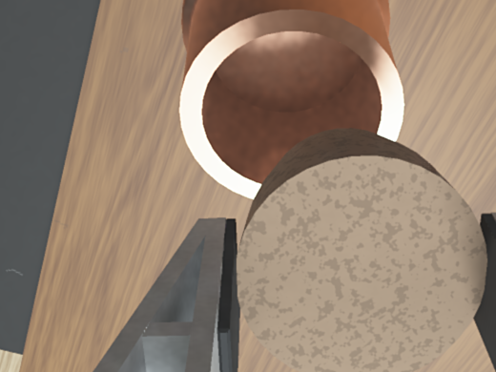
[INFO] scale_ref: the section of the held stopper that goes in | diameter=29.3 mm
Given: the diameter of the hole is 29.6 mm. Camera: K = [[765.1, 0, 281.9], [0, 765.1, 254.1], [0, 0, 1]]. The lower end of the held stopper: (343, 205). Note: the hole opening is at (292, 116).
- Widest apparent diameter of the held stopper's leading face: 159 px
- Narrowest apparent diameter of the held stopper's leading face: 147 px
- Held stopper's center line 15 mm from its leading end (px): (353, 244)
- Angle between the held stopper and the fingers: 6.6°
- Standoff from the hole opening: 16.1 mm
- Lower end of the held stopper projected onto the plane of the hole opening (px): (335, 146)

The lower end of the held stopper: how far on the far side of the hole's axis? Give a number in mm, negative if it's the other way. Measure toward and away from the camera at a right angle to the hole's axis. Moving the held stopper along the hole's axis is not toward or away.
6.9

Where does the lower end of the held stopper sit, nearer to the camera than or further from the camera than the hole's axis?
Further

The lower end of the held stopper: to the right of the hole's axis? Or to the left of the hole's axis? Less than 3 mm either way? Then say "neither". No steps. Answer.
Right

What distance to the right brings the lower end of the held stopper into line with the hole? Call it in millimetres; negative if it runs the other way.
-6.6

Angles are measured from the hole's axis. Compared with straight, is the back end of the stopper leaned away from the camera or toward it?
Toward the camera

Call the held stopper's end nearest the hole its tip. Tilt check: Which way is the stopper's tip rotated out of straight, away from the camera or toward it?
The tip is rotated 18.0° away from the camera.
